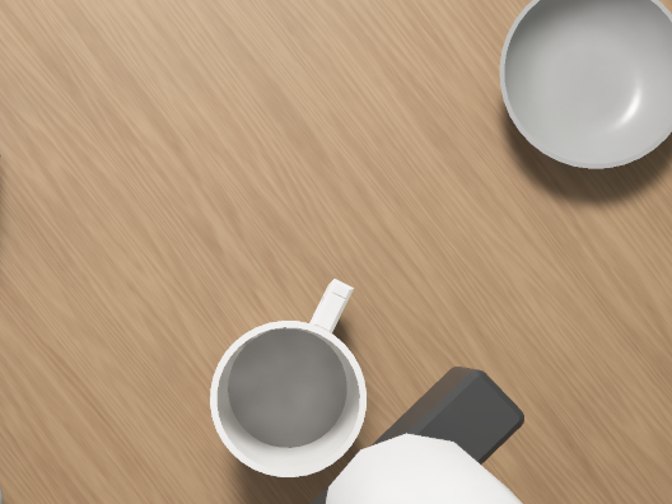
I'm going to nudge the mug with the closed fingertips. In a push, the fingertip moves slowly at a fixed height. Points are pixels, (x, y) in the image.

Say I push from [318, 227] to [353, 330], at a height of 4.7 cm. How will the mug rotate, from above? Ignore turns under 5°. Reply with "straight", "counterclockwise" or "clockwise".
clockwise
